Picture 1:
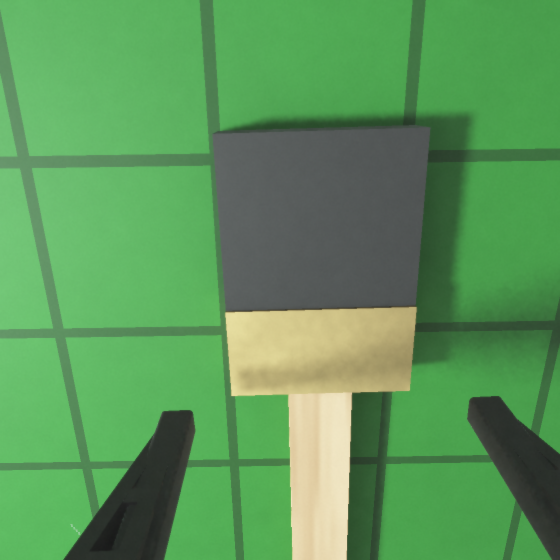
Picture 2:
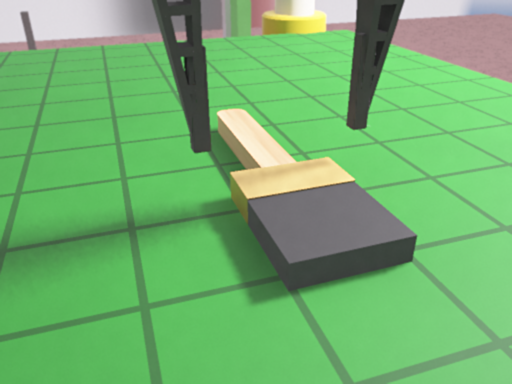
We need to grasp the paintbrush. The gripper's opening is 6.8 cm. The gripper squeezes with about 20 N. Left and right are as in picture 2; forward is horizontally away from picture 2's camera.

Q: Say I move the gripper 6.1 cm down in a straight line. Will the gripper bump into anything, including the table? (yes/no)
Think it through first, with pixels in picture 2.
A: Path of the gripper's tip: (282, 137) to (280, 248)
Height above the table: 2.8 cm to -3.3 cm
After 2.8 cm, a finger hits the table at (348, 183).
Answer: yes
